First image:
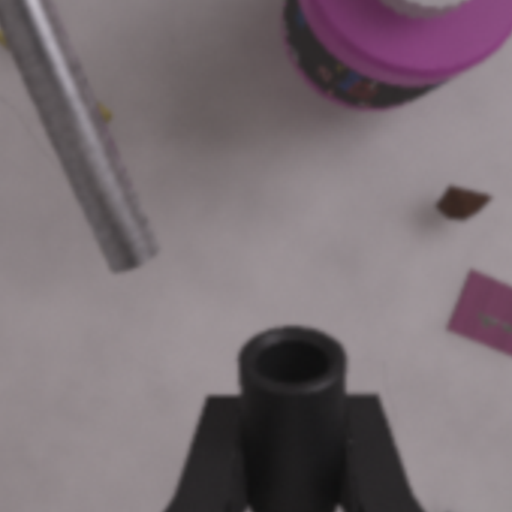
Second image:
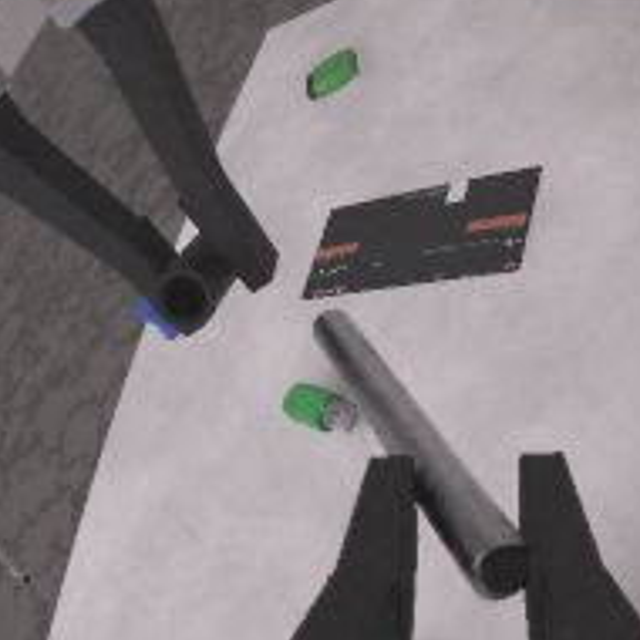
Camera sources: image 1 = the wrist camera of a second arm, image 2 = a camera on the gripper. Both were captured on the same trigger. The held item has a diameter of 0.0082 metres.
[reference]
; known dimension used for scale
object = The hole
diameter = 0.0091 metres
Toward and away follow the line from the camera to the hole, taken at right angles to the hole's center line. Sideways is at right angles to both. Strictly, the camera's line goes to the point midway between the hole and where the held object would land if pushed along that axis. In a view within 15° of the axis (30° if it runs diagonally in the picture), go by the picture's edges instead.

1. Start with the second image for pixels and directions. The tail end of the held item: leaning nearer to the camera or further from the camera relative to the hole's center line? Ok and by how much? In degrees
Nearer, 14°

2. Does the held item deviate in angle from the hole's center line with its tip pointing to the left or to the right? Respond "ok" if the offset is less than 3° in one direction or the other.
Left

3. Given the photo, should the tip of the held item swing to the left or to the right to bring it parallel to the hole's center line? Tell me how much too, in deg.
Right, 15°

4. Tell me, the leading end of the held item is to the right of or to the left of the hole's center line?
Right
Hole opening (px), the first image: (292, 355)
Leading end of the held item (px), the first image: (135, 259)
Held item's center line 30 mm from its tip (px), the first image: (51, 72)
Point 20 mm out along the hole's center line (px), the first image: (291, 210)
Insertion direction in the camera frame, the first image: [0.00, 0.81, 0.58]
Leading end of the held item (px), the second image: (332, 328)
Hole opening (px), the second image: (182, 300)
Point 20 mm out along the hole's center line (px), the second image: (152, 341)
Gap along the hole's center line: 1.6 mm
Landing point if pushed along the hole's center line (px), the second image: (333, 325)
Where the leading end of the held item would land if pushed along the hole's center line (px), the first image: (136, 268)

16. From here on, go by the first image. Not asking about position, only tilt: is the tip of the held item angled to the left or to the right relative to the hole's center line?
Right
